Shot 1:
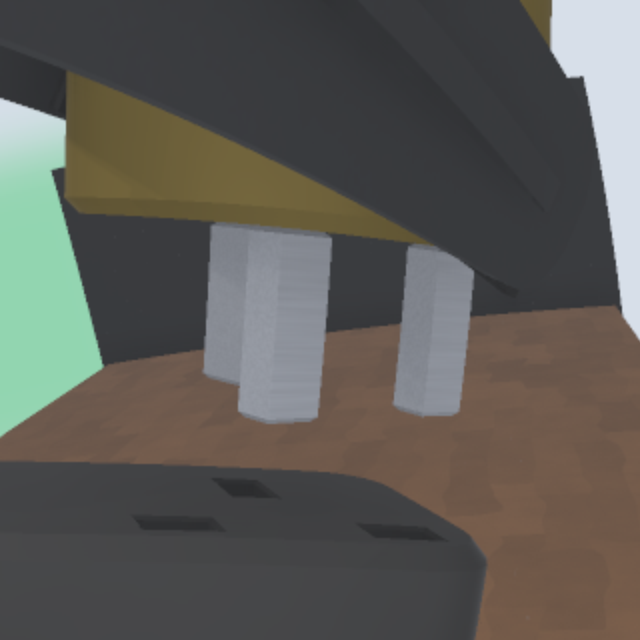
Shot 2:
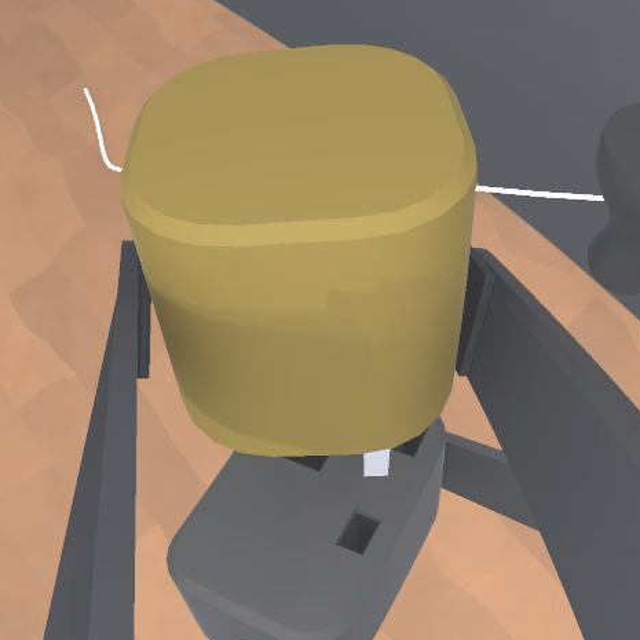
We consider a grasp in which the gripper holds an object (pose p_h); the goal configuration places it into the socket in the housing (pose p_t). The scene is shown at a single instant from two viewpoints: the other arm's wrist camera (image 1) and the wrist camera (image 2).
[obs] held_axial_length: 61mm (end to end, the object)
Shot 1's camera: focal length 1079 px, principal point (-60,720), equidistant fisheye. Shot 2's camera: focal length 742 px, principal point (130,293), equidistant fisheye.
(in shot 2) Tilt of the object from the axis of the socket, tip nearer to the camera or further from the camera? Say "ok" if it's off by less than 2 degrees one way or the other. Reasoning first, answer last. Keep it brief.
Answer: Tip at (320,411)
50 mm back along its center line: (301,189)
If it were straight, that would be at (284,186)
The difference has a component of 5.6 px nearer to the camera
At about 4.41 px/mm, that's 5.6 / 4.41 = 1.3 mm
Its rear end leans asin(1.3 / 50) = 1° that way, so its tip points further from the camera
So: ok

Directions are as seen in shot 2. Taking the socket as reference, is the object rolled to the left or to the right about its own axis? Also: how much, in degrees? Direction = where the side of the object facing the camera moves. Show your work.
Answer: Across its tip, its midline runs from (257,413) to (383,409)
Matched to the socket, that would run from (265,390) to (378,433)
So it's rolled about 27° to the right
So: right, 27 degrees

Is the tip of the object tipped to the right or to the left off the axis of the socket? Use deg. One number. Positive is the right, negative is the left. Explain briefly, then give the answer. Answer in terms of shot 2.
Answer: Tip at (320,411)
50 mm back along its center line: (301,189)
If it were straight, that would be at (284,186)
The difference has a component of 16.4 px to the right
At about 7.46 px/mm, that's 16.4 / 7.46 = 2.2 mm
Its rear end leans asin(2.2 / 50) = 3° that way, so its tip points to the left
So: -3

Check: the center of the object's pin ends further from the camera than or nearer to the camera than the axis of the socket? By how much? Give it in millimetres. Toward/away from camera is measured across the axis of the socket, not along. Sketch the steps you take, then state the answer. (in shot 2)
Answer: Shot 2: tip at (320,411), socket at (339,465)
Shot 1: tip at (289,396), socket at (264,503)
Let g be the gap along the axis, d the offset away from shot 2's camera, and s the offset to the right in shot 2
s ≈ -2.3 mm
In shot 2 it looks 10.1 mm out along the axis: 0.54 g + 0.84 d + 0.01 s = 10.1
In shot 1 it looks 11.4 mm out along the axis: 0.98 g + 0.16 d - 0.13 s = 11.4
Solving: g = 10.5 mm, d = 5.3 mm
So: further, 5.3 mm

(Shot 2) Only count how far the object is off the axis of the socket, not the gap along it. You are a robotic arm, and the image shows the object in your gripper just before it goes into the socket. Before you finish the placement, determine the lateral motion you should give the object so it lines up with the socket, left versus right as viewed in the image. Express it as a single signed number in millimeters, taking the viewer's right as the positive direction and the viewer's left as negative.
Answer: +2.3 mm

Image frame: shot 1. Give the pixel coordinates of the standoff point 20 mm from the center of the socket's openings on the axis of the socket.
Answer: (278,304)

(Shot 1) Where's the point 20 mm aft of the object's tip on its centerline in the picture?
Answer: (302,203)

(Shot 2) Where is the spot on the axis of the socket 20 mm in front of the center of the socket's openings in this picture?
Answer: (332,401)

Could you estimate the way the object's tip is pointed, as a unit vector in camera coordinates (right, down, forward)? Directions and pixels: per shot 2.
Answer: [0.23, 0.70, 0.68]

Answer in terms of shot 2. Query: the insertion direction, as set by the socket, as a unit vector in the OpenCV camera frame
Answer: [0.27, 0.71, 0.65]

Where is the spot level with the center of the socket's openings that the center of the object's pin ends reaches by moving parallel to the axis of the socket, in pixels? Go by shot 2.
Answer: (324,444)

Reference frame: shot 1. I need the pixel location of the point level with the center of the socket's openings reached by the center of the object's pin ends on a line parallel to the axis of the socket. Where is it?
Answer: (281,494)

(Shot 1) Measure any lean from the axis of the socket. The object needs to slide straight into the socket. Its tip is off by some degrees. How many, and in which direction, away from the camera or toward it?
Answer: 3 degrees, away from the camera.

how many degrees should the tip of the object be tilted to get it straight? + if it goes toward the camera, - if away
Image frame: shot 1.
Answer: +3°
